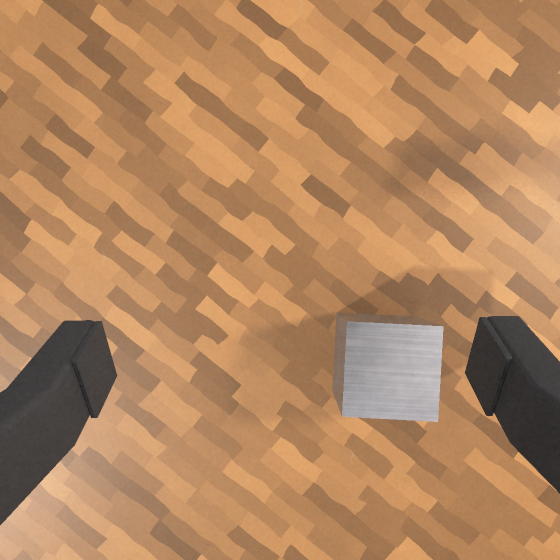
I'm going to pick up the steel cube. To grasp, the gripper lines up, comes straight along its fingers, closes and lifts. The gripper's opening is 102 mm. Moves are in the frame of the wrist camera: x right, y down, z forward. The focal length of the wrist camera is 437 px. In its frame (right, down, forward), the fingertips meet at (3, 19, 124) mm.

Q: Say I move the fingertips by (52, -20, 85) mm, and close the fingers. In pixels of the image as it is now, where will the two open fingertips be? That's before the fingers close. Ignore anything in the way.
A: (286, 278) and (501, 275)

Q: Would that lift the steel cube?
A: No

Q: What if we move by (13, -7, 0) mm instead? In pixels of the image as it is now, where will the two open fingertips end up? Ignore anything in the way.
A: (156, 324) and (518, 320)

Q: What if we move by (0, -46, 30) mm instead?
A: (142, 205) and (434, 200)
